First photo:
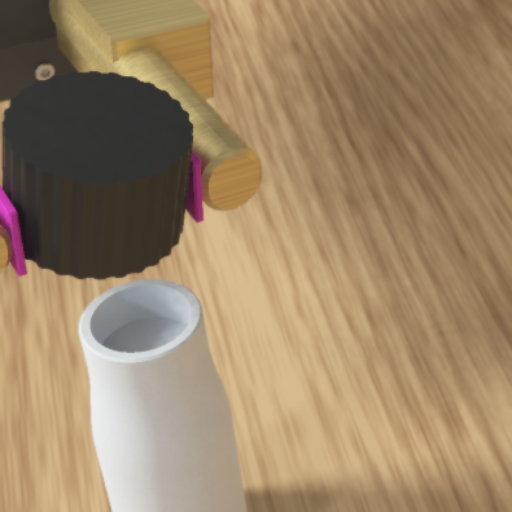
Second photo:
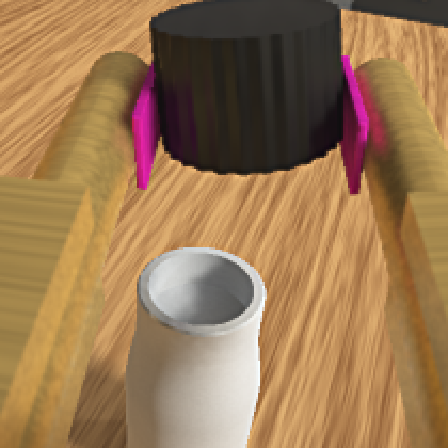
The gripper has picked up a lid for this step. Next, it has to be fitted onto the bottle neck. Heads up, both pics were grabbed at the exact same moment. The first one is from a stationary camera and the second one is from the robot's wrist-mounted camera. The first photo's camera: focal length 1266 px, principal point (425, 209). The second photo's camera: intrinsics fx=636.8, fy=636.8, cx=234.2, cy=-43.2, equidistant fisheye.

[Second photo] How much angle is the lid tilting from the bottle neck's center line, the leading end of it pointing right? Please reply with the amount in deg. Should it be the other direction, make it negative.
10

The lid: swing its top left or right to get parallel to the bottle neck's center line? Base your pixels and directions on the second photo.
right

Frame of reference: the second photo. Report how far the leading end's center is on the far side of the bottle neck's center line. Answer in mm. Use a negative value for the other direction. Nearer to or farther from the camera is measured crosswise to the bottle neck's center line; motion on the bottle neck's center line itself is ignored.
7.1

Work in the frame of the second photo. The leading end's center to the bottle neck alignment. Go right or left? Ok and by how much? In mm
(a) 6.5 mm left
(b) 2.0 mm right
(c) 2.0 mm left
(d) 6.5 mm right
a

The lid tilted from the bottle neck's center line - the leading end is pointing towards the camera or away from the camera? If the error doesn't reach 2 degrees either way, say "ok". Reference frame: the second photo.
towards

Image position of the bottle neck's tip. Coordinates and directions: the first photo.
(140, 317)

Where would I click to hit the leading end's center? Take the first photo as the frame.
(94, 219)

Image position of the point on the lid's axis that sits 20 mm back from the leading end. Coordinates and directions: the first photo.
(99, 138)

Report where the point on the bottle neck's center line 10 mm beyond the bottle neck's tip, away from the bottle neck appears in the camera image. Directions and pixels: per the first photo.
(133, 283)

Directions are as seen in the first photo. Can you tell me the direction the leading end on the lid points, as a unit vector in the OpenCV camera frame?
[-0.20, 0.75, 0.63]

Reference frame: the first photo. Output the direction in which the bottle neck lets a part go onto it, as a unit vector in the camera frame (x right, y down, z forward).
[0.02, 0.79, 0.61]

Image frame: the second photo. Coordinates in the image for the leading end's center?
(252, 134)

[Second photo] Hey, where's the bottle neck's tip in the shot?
(201, 287)

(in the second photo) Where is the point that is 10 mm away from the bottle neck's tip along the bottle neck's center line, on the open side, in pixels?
(204, 253)

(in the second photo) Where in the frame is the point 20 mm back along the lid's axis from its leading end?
(246, 31)

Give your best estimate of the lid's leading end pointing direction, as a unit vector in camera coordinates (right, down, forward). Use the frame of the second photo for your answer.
[0.07, 0.99, 0.13]

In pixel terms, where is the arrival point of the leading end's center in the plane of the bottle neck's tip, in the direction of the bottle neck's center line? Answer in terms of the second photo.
(235, 267)

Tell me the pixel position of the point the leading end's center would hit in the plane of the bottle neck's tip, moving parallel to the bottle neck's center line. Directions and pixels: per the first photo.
(123, 348)
